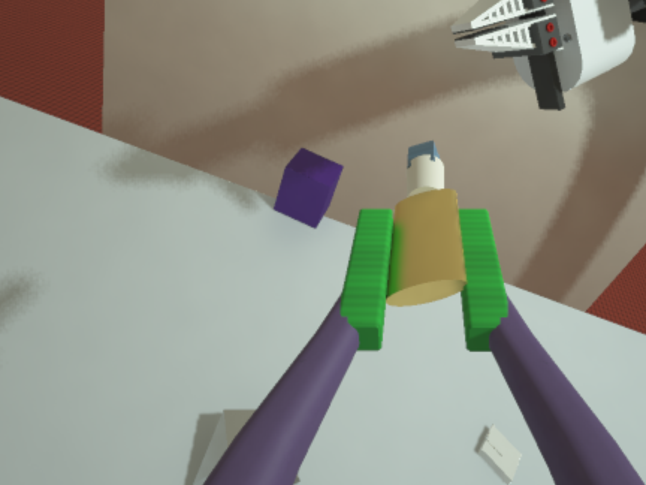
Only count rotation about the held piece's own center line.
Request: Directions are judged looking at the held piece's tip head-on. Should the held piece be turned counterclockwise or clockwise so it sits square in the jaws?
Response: Counterclockwise
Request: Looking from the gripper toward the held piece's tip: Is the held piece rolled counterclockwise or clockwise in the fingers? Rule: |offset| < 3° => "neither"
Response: Counterclockwise
